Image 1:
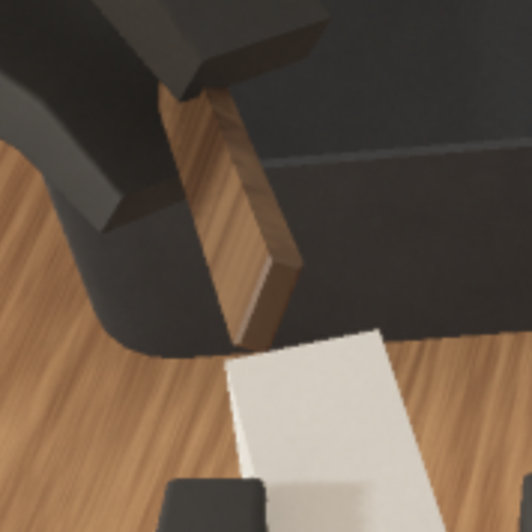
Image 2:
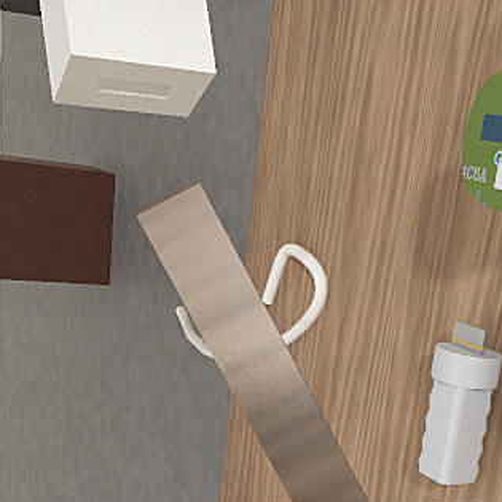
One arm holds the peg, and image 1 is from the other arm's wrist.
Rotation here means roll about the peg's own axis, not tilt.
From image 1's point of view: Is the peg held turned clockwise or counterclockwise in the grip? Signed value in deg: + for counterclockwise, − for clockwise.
+4
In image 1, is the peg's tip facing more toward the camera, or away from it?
Toward
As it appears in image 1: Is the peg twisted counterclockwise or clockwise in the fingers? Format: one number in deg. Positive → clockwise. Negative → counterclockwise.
-4
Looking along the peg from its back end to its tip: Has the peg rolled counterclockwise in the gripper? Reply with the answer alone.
No
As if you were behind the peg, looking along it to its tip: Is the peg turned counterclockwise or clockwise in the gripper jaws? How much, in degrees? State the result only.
4° clockwise
